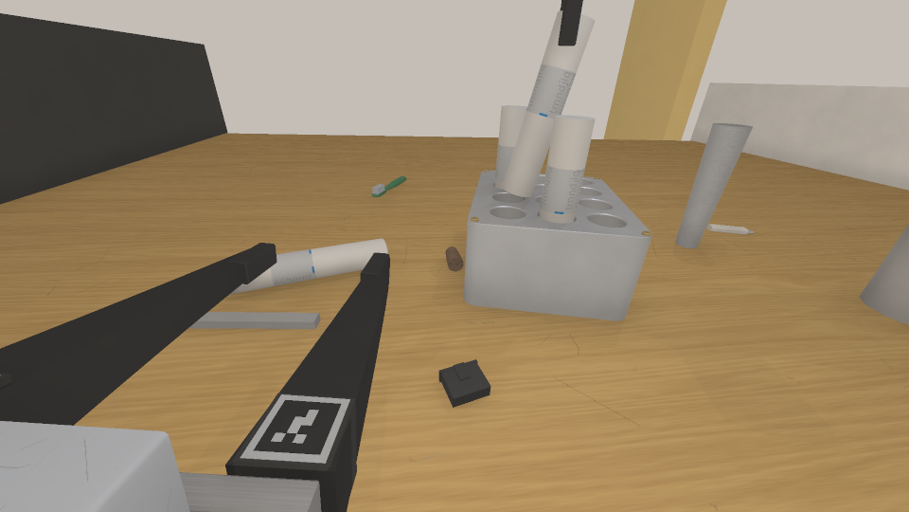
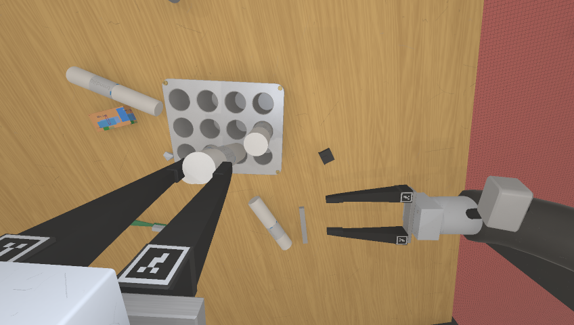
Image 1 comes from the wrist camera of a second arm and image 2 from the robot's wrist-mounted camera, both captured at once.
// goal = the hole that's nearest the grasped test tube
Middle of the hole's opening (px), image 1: [508, 197]
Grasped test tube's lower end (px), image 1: [516, 192]
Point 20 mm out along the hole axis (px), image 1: [510, 174]
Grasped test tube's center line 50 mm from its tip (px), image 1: [536, 132]
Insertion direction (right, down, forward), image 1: [-0.04, 0.89, 0.46]
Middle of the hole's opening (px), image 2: [237, 155]
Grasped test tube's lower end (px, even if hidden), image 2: [236, 152]
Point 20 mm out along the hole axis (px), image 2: [234, 159]
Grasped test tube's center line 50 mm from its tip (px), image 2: [226, 156]
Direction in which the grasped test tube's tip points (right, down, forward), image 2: [-0.01, -0.15, 0.99]
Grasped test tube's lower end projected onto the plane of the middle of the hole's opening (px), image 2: [237, 150]
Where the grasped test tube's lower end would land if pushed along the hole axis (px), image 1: [515, 198]

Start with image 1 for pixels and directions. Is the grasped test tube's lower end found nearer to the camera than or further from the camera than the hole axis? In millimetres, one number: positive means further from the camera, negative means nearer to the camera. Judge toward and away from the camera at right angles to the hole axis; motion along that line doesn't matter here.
-0.4

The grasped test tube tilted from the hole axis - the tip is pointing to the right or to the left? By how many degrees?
Left, 11.7°

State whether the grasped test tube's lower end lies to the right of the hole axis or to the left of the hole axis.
Right

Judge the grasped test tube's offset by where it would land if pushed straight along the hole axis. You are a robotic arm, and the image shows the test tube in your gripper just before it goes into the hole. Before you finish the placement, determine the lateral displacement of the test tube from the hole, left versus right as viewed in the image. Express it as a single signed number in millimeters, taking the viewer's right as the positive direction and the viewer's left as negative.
+6.7 mm
